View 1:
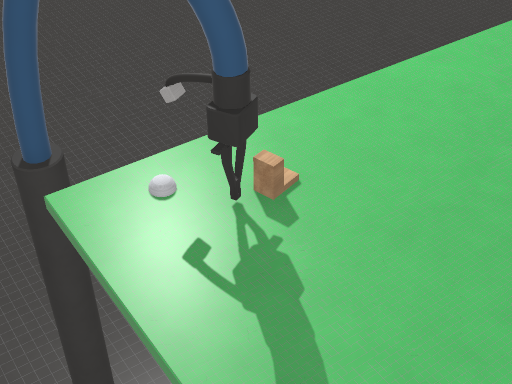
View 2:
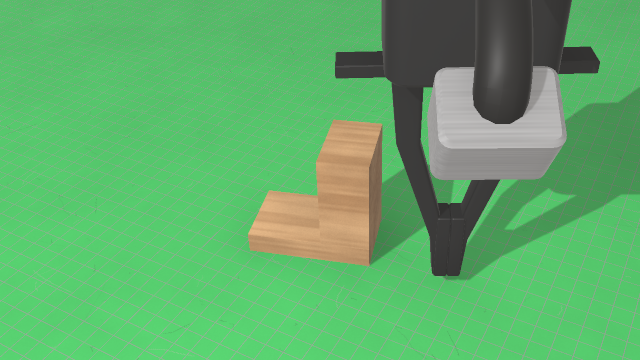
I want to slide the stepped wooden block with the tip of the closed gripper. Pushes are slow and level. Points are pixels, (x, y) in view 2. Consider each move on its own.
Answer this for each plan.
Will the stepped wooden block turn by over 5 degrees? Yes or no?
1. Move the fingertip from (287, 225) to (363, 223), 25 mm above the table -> Yes
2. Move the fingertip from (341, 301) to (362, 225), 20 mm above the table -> Yes
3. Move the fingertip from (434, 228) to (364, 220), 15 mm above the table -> No
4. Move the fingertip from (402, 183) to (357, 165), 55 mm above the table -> No
